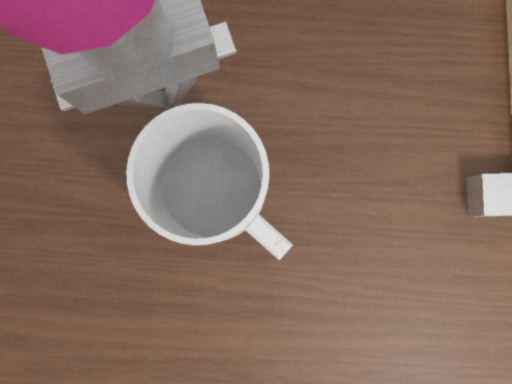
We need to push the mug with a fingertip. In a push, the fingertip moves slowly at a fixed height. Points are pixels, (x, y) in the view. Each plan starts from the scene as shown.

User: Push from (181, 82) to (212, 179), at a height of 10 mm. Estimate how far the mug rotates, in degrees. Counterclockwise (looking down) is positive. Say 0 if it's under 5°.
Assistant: 0

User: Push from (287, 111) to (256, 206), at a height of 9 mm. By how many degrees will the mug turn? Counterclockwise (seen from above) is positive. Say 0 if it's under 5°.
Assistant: -38

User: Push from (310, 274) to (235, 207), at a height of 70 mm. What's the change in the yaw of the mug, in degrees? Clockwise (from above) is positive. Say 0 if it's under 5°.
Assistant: 0

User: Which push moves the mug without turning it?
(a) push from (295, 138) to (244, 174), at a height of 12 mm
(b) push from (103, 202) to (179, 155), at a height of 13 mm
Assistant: (a)
